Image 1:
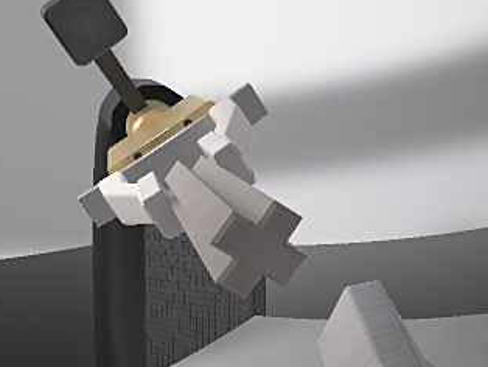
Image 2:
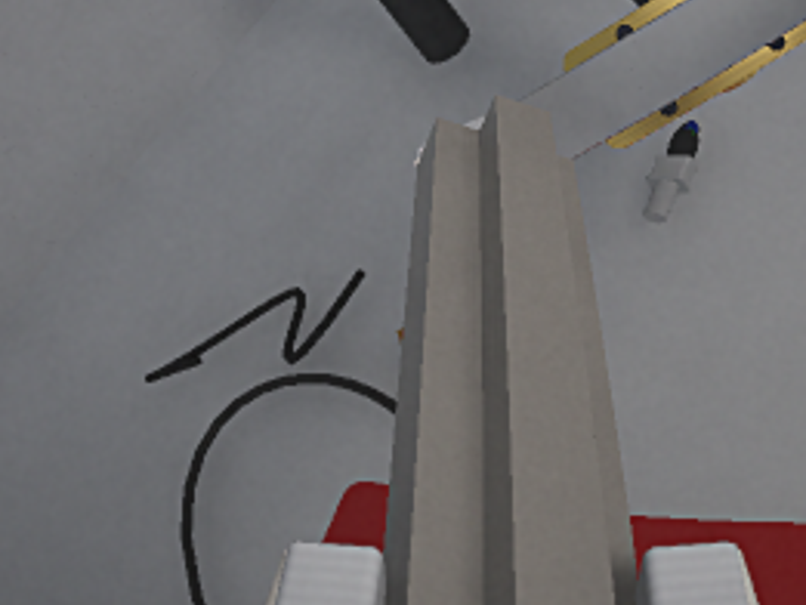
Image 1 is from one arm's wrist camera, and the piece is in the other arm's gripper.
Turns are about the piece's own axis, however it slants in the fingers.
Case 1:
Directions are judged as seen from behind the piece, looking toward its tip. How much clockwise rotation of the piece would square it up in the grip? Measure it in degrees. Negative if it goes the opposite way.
-22

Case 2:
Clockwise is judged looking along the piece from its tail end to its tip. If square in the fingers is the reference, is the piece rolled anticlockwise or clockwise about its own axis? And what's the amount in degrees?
Clockwise, 22°

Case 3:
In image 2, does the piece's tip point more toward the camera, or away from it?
Away

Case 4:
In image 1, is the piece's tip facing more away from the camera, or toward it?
Toward

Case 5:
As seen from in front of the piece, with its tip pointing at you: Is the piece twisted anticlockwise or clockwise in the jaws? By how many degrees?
Anticlockwise, 22°
